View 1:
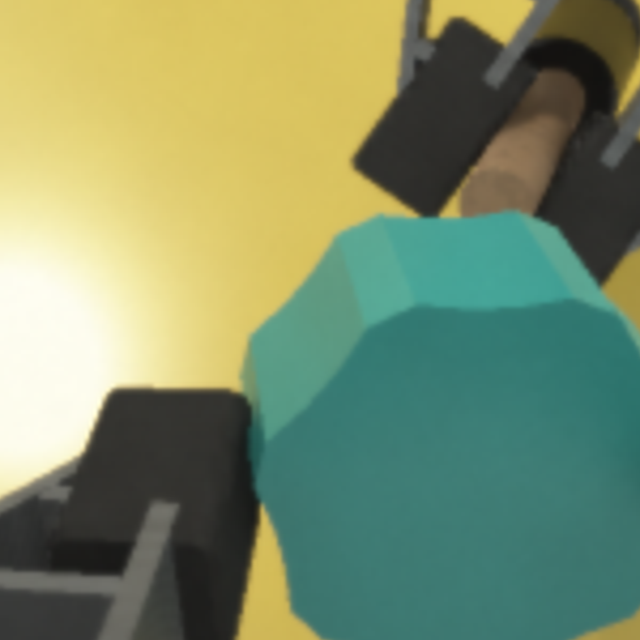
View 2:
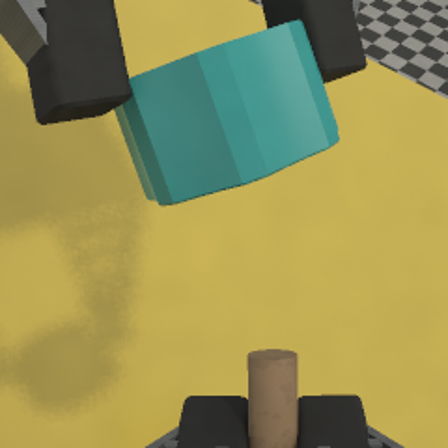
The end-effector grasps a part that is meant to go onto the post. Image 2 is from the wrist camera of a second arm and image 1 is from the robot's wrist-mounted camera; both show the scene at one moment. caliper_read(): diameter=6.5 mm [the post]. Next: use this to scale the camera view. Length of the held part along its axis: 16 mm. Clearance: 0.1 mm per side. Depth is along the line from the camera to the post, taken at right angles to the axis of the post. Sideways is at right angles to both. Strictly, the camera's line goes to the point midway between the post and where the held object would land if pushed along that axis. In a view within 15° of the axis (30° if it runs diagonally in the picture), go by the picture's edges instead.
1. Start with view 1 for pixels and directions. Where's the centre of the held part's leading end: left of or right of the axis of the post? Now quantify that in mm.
Right, 2.8 mm

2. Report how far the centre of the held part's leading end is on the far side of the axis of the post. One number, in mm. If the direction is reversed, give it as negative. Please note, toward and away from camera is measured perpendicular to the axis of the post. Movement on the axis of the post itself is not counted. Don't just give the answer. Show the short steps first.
View 1: leading end at [441, 387], post at [495, 205]
View 2: leading end at [245, 167], post at [272, 354]
Let g be the gap along the axis, d the offset away from view 1's camera, and s the offset to the right in view 1
s ≈ 2.8 mm
In view 1 it looks 13.3 mm out along the axis: 0.36 g + 0.93 d - 0.03 s = 13.3
In view 2 it looks 25.0 mm out along the axis: 0.98 g + 0.22 d - 0.03 s = 25.0
Solving: g = 24.5 mm, d = 4.9 mm
=> 4.9

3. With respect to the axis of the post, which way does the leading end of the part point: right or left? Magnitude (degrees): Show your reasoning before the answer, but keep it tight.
Leading end at [441, 387]
10 mm back along its center line: [468, 453]
If it were straight, that would be at [409, 451]
The difference has a component of 52.8 px right
At about 15.43 px/mm, that's 52.8 / 15.43 = 3.4 mm
Its rear end leans asin(3.4 / 10) = 20° that way, so its leading end points left
=> Left, 20°

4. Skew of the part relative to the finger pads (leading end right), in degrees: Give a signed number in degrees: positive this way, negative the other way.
-11
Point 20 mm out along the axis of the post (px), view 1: [447, 292]
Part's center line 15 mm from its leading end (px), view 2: [208, 62]
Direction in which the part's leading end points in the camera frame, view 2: [0.33, 0.94, 0.12]
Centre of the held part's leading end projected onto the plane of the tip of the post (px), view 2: [247, 347]
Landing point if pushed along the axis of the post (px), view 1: [501, 266]
